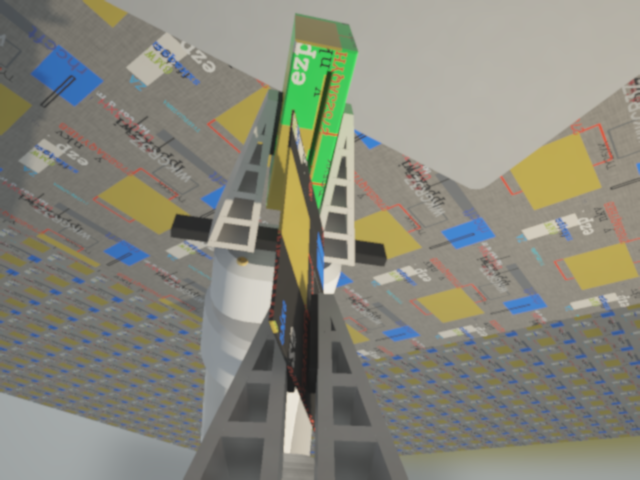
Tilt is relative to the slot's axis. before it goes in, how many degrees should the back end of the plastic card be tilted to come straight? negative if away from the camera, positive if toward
+4°

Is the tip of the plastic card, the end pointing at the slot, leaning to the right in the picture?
Yes

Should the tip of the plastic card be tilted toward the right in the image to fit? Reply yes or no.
no

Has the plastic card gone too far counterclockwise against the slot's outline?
Yes

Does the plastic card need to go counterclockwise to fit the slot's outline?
No

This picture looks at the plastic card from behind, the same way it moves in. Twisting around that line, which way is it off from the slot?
Counterclockwise.

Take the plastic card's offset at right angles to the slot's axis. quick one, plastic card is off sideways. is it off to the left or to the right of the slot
to the left

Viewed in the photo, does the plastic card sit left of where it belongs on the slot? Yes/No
Yes

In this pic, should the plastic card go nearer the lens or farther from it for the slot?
Nearer

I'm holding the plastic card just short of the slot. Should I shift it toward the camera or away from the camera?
I should shift it toward the camera.

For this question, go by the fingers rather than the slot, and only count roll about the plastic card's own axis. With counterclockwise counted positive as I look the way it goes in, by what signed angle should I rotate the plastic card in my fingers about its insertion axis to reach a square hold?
-13°

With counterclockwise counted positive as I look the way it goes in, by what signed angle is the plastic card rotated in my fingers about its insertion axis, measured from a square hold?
13°
